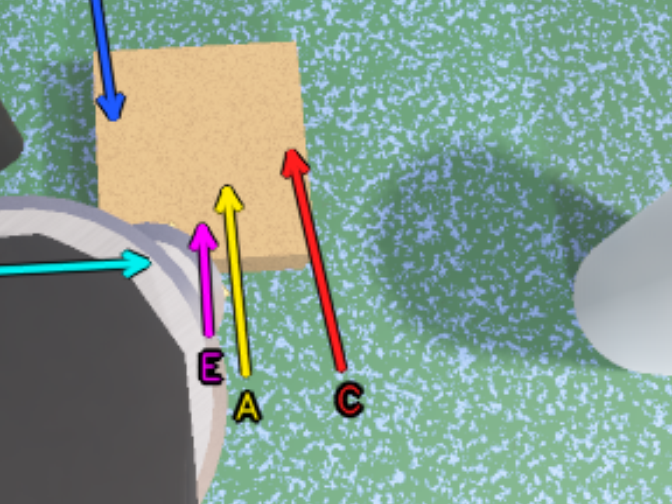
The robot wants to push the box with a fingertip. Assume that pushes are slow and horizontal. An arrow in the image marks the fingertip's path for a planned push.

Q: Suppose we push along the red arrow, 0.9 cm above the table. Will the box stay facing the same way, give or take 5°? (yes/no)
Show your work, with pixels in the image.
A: The push goes from (341, 368) to (291, 153).
In the image, it goes mostly up.
The center of mass is at (199, 162). Projected to the push's height, it's at (199, 168).
The push's line passes right of the center of mass.
Pushing up, right of the center of mass, turns it counterclockwise.
Answer: no
